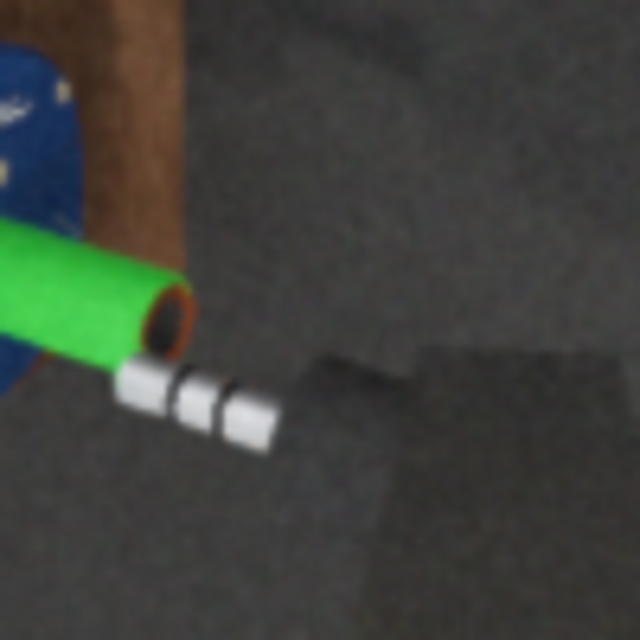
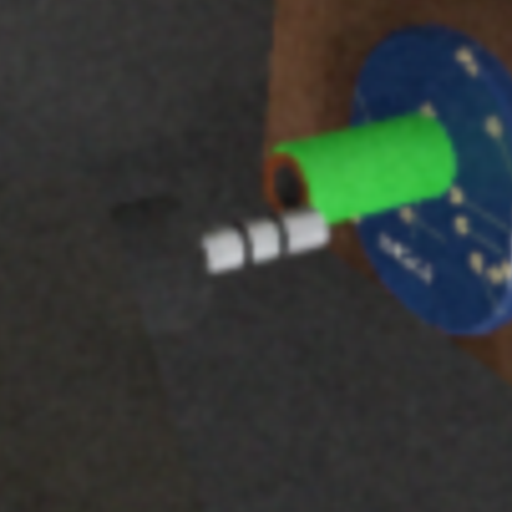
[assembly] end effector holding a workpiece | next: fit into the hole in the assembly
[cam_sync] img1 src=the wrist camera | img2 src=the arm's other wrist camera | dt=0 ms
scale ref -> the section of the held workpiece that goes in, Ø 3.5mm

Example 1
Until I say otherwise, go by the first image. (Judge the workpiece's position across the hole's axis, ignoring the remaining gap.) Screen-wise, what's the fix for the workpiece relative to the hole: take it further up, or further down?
Take it further up on the screen.
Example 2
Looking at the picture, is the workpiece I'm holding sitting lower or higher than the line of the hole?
lower
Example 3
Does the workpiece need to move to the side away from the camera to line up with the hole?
Yes
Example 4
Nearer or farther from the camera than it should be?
nearer
